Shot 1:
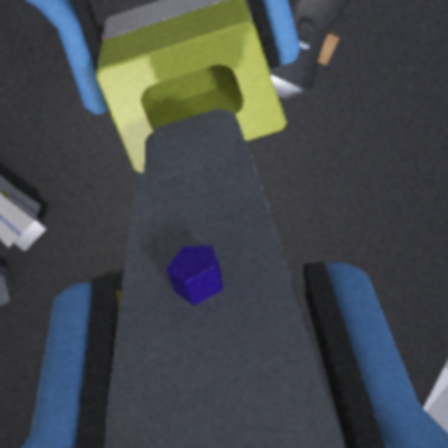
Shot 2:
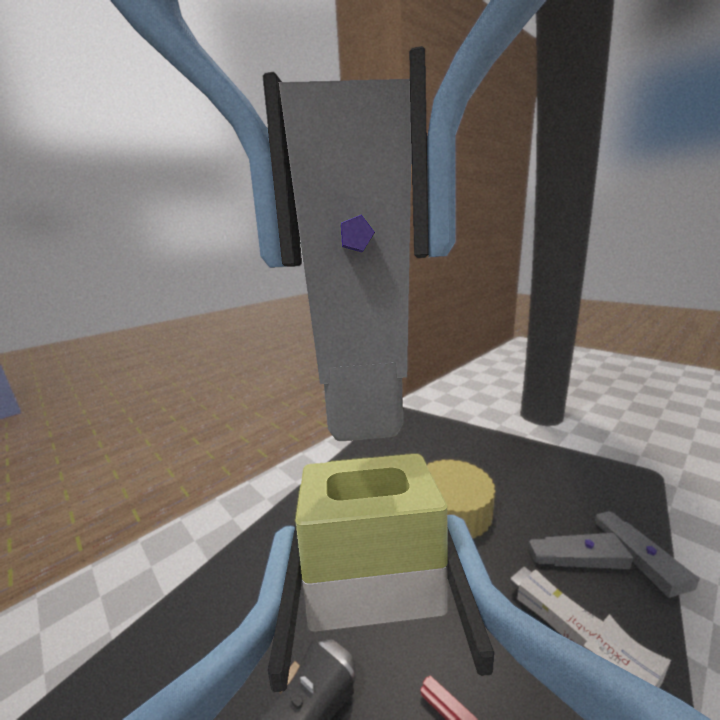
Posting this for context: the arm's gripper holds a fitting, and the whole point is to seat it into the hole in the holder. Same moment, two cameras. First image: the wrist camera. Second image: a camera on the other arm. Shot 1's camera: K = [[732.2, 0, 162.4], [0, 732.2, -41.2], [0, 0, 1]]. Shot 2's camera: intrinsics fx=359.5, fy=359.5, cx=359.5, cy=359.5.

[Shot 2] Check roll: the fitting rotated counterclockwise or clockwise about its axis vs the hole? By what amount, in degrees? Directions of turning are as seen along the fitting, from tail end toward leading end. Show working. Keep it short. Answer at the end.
Across its leading end, its midline runs from (334, 434) to (396, 429)
Matched to the hole, that would run from (334, 434) to (396, 429)
So it's rolled about 0°
Answer: 0°
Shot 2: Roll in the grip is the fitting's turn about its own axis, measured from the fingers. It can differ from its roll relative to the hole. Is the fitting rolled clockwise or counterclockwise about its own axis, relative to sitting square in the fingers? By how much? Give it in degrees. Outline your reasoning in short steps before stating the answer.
Across its leading end, its midline runs from (334, 434) to (396, 429)
Square in the fingers, that would run from (335, 431) to (396, 432)
So it's rolled about 14° counterclockwise
Answer: Counterclockwise, 14°
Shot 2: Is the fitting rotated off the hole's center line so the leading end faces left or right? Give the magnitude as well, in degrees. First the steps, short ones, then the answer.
Leading end at (365, 431)
50 mm back along its center line: (348, 155)
If it were straight, that would be at (348, 155)
The difference has a component of 0.1 px left
At about 5.96 px/mm, that's 0.1 / 5.96 = 0.0 mm
Its tail end leans asin(0.0 / 50) = 0° that way
Answer: 0°
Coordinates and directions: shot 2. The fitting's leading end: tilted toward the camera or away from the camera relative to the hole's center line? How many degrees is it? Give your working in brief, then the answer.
If it were straight, the fitting would be seen about 66° from end-on
It's seen about 65° from end-on
Its tail end leans 66 - 65 = 1° toward the camera, so its leading end points away from the camera
Answer: Away, 1°
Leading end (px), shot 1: (194, 136)
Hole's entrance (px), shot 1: (192, 100)
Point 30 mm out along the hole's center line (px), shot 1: (204, 210)
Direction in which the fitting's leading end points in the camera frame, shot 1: [-0.01, -0.29, 0.96]
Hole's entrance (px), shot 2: (367, 482)
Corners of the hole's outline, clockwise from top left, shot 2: (326, 473), (402, 466), (412, 493), (326, 502)
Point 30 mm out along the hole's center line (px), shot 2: (358, 339)
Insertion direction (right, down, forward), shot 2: [0.06, 0.97, 0.23]
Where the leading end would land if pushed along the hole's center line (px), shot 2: (368, 482)
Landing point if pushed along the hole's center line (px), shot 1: (190, 101)
